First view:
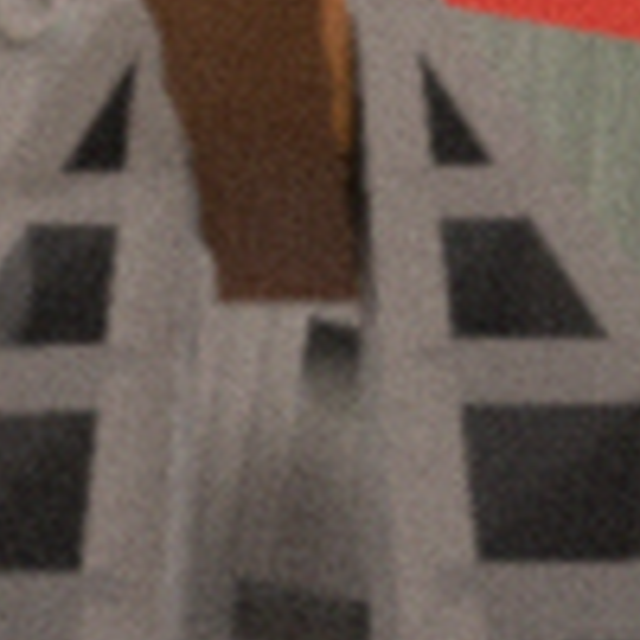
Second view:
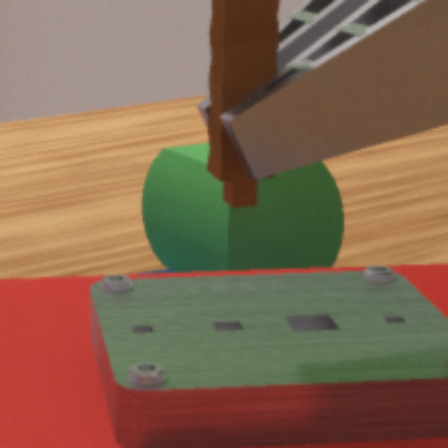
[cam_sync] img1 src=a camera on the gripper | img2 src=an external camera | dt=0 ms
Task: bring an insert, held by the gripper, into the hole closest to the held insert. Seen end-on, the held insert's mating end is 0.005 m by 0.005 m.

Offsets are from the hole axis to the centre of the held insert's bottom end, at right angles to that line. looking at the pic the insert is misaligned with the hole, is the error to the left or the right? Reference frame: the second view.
to the right

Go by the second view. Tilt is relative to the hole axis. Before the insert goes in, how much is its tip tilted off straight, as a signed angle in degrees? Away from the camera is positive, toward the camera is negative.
+4°

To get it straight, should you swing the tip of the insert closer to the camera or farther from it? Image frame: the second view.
closer

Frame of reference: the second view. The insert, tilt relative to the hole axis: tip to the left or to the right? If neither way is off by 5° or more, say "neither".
neither

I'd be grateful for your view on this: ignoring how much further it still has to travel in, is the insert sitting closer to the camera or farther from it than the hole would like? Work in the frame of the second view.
closer

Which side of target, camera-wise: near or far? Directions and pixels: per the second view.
Near.
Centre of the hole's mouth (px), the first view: [341, 369]
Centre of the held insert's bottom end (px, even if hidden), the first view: [298, 237]
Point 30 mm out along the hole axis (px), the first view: [351, 183]
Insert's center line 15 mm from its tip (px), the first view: [278, 121]
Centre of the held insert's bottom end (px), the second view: [239, 203]
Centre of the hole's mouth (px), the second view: [227, 326]
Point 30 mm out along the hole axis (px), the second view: [229, 172]
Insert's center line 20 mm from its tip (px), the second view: [242, 98]
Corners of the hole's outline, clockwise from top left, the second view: [211, 322], [239, 321], [244, 330], [216, 331]
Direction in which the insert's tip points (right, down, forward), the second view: [0.00, 0.96, 0.28]
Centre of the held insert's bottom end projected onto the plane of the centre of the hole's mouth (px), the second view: [237, 330]
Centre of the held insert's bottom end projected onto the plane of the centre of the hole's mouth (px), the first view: [295, 385]

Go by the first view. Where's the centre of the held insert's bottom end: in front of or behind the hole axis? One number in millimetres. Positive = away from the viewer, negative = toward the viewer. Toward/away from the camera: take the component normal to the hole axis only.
-1.0

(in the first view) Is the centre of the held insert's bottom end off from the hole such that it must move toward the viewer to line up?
No
